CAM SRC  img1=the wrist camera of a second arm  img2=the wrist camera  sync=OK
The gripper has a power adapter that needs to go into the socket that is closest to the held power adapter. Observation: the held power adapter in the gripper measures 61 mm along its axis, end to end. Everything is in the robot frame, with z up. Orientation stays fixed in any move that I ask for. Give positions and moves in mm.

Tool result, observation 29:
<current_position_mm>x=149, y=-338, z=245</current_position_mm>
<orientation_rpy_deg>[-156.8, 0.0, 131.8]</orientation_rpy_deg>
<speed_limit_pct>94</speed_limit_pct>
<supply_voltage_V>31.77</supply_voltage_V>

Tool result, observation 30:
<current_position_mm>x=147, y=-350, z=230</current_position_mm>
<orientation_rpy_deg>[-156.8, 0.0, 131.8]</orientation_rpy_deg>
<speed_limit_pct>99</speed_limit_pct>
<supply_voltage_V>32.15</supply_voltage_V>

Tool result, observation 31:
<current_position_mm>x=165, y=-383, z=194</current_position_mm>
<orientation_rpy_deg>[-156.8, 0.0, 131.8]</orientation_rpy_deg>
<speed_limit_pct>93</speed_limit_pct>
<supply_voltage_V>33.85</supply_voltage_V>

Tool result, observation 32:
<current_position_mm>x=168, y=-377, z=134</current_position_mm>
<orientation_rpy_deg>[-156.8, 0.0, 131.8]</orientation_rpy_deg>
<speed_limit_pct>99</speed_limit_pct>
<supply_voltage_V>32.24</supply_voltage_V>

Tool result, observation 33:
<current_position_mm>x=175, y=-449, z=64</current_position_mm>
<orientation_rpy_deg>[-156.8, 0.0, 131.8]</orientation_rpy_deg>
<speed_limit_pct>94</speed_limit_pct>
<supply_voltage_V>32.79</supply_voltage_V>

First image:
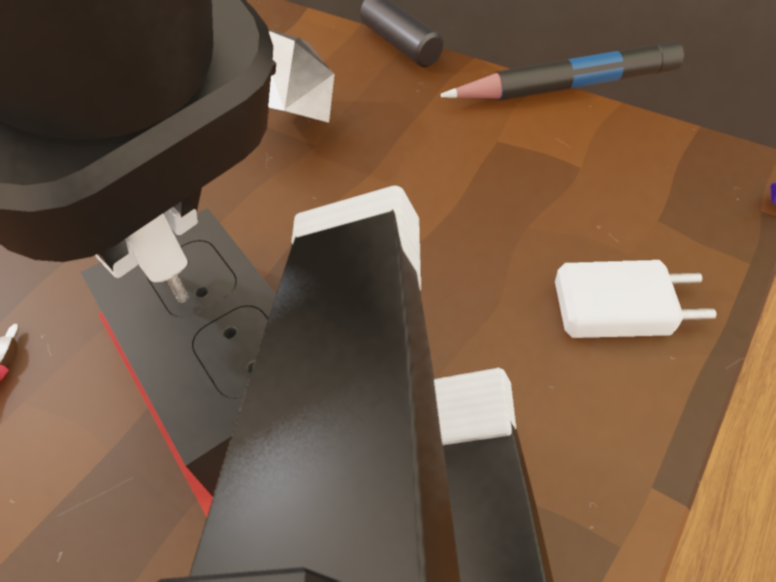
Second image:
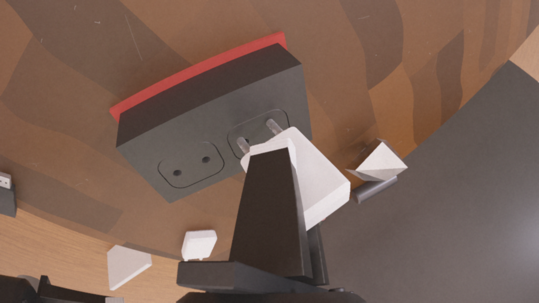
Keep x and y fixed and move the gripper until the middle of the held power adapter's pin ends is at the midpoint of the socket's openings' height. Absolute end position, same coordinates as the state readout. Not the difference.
x=175, y=-449, z=62
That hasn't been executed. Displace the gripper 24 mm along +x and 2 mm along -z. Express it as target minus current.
x=24, y=0, z=-2
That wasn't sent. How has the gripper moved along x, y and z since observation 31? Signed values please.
x=10, y=-66, z=-130
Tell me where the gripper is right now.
x=175, y=-449, z=64
